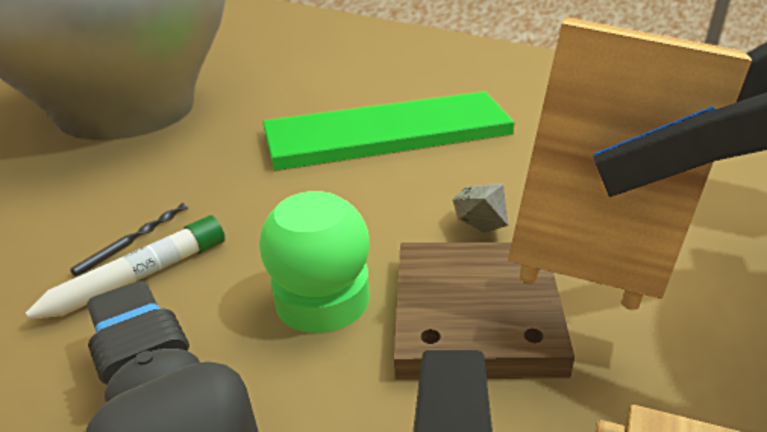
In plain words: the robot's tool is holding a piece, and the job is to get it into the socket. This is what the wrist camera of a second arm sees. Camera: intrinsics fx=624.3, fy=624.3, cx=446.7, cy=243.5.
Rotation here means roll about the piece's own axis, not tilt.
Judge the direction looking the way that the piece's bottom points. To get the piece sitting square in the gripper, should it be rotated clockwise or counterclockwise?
Counterclockwise

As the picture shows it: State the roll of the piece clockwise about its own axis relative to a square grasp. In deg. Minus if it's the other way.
7

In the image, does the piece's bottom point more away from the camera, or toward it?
Away

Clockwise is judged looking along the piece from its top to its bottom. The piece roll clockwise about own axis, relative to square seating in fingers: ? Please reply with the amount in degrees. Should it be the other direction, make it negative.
7

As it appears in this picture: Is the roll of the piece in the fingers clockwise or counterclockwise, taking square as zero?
Clockwise
